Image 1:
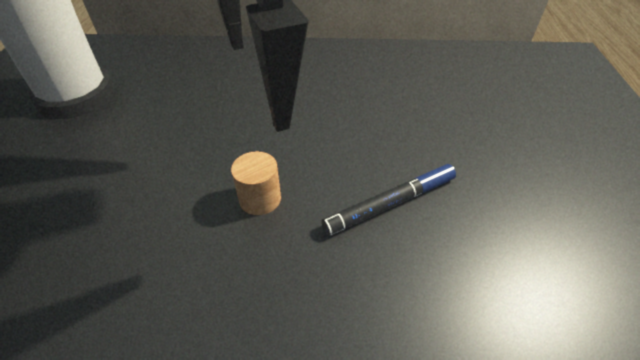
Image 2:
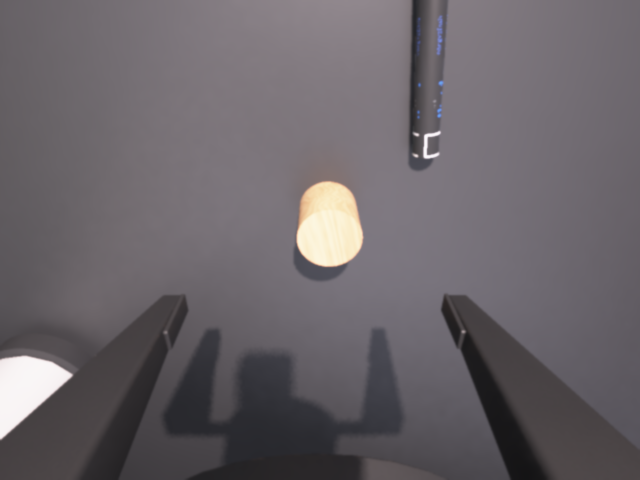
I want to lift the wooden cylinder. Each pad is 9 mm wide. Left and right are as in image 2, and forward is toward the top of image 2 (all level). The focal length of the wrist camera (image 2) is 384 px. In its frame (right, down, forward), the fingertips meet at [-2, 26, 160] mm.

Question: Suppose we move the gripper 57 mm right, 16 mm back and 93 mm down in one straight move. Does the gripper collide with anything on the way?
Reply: Yes.

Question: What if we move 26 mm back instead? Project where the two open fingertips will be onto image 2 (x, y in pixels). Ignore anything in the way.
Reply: [197, 347] and [433, 346]

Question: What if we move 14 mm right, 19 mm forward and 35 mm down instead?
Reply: [232, 221] and [457, 221]

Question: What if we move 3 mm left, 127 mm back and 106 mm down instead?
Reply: [247, 340] and [376, 339]

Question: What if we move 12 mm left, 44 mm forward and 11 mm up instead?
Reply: [115, 219] and [436, 219]

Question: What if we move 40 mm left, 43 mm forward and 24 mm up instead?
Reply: [5, 241] and [355, 241]

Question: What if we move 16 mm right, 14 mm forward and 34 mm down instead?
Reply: [235, 232] and [459, 232]

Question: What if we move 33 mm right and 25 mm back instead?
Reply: [270, 345] and [505, 344]

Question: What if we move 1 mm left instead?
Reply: [184, 301] and [439, 301]
